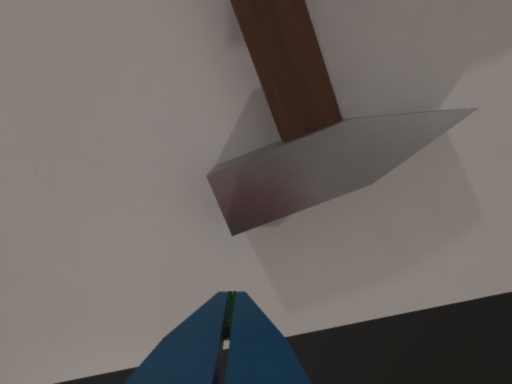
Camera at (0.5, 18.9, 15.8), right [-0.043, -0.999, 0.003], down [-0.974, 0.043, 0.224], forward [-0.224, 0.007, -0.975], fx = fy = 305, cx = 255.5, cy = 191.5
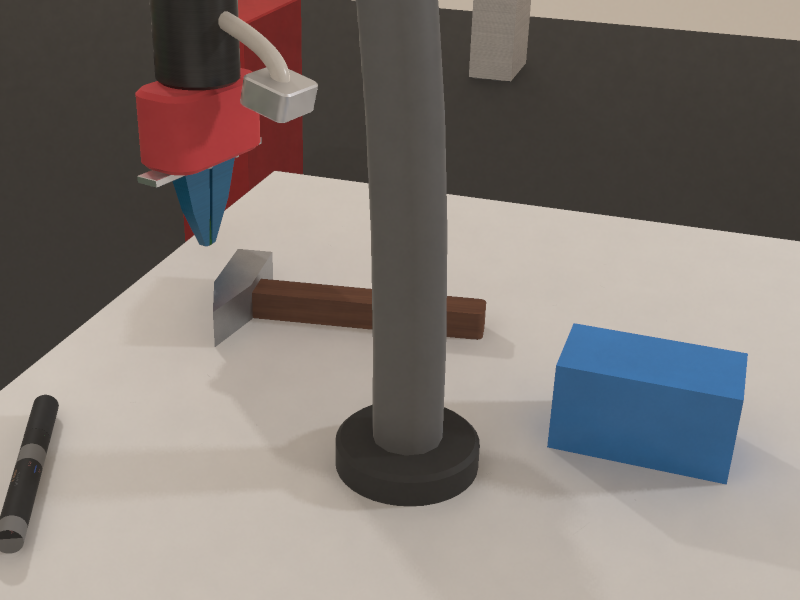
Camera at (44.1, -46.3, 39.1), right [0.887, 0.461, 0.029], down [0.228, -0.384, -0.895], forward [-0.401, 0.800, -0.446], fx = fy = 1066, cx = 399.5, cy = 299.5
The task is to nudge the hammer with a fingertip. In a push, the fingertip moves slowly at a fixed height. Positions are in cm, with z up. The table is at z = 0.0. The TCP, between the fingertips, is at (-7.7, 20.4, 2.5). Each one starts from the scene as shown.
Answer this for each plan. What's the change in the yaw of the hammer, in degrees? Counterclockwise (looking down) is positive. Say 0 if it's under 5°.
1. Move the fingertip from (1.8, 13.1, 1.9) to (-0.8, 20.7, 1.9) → 43
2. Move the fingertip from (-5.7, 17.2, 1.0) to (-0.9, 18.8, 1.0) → -31
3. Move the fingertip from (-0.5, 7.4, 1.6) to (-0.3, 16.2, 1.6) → 27
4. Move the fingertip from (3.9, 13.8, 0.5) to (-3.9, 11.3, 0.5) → -42
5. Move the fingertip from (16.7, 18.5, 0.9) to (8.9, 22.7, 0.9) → 26
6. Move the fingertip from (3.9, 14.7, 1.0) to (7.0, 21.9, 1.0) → 29
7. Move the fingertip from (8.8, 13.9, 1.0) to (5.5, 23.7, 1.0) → 41
